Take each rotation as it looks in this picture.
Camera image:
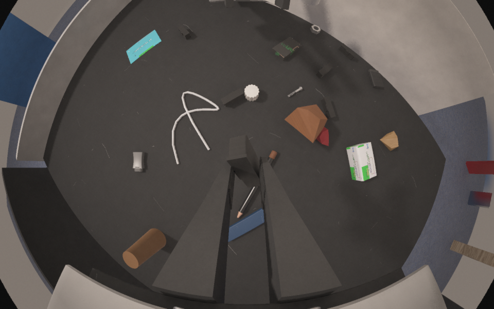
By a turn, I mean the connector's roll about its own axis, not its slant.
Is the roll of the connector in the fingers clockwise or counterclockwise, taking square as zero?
counterclockwise
